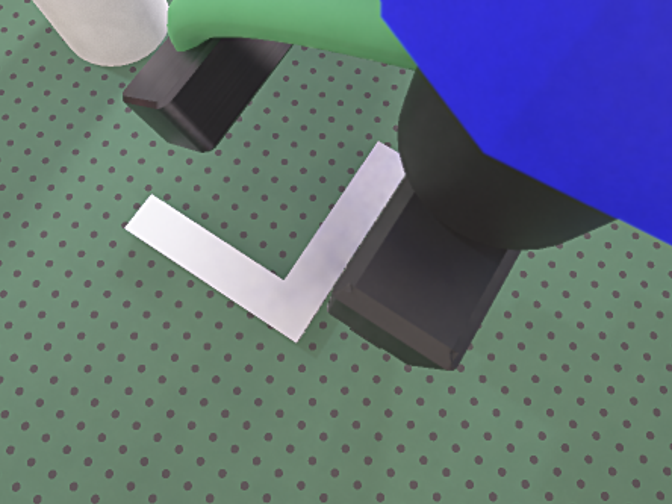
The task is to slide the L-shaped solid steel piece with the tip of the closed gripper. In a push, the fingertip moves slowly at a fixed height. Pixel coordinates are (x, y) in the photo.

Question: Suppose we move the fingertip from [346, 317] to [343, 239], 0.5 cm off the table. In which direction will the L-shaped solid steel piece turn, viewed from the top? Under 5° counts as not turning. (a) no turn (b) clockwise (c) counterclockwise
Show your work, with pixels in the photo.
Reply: In the photo, it goes mostly up.
The center of mass is at [283, 246].
The push's line passes right of the center of mass.
Pushing up, right of the center of mass, turns it counterclockwise.
Answer: c
